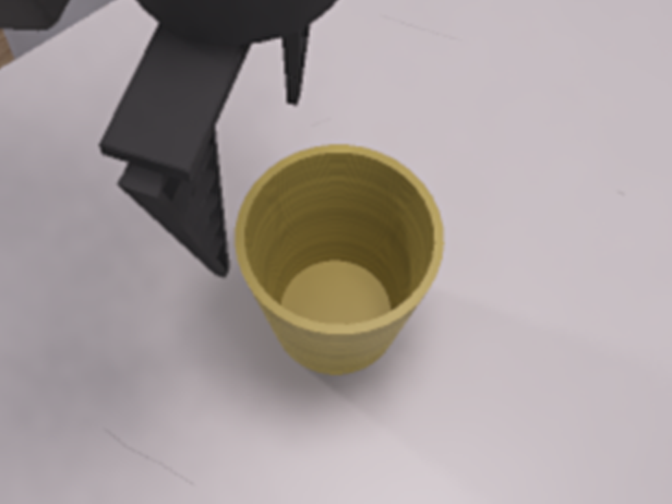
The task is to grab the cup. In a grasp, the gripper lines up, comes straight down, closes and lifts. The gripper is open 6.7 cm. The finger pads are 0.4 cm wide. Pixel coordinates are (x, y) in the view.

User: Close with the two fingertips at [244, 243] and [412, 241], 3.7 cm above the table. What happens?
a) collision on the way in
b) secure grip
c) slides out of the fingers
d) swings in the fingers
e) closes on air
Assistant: a
